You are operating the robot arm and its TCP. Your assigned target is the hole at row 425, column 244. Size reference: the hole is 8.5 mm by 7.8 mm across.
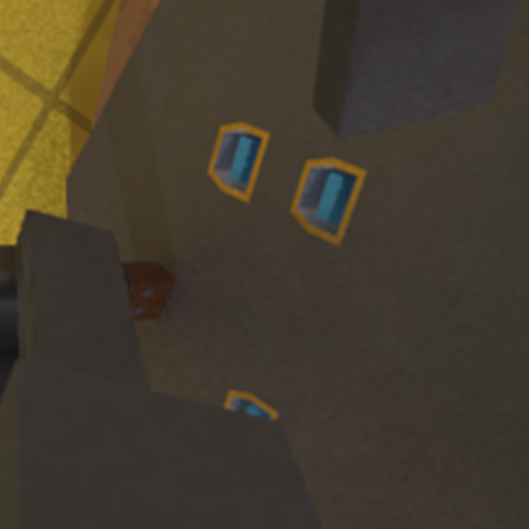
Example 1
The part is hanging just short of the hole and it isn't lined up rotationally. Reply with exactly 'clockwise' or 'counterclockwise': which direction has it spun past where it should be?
clockwise

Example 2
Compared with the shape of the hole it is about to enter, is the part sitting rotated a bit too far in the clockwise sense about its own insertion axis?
Yes

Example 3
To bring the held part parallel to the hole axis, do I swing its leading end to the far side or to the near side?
near side

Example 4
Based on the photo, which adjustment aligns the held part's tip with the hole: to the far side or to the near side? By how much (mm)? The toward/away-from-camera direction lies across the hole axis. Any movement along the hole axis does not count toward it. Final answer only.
16 mm to the near side

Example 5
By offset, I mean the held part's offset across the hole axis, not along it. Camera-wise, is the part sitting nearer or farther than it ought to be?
farther
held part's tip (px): [156, 287]
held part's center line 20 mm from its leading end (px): [62, 293]
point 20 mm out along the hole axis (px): [146, 444]
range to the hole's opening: 13.5 cm
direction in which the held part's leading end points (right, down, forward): [0.79, -0.10, 0.61]

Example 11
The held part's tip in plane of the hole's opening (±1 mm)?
yes
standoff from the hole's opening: 0 mm
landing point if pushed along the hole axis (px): [157, 286]
